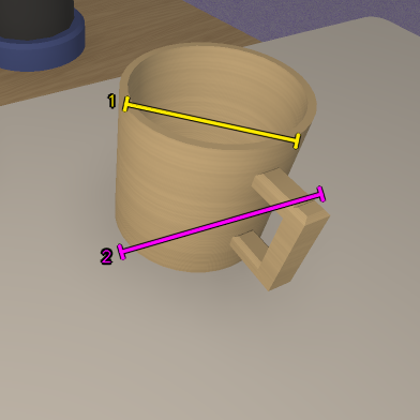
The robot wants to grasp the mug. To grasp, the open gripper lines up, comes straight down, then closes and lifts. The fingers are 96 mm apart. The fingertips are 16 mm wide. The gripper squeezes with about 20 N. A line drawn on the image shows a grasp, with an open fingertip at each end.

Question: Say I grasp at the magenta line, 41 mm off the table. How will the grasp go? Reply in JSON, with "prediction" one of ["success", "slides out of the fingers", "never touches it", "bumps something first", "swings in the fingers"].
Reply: {"prediction": "success"}
